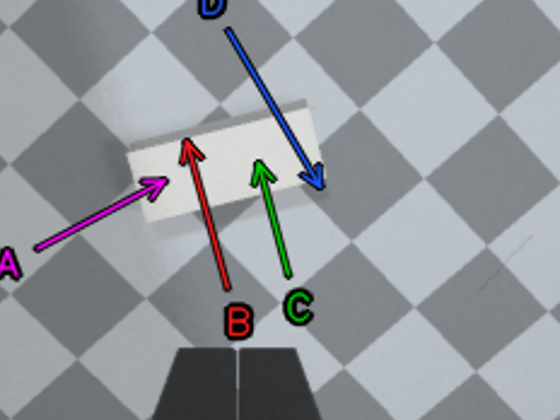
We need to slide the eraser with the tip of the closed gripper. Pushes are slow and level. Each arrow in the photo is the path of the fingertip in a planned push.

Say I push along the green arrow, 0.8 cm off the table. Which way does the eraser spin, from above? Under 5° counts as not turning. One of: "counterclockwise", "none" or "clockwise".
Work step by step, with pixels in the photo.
The push goes from (288, 275) to (258, 163).
In the photo, it goes mostly up.
The center of mass is at (227, 159).
The push's line passes right of the center of mass.
Pushing up, right of the center of mass, turns it counterclockwise.
Answer: counterclockwise
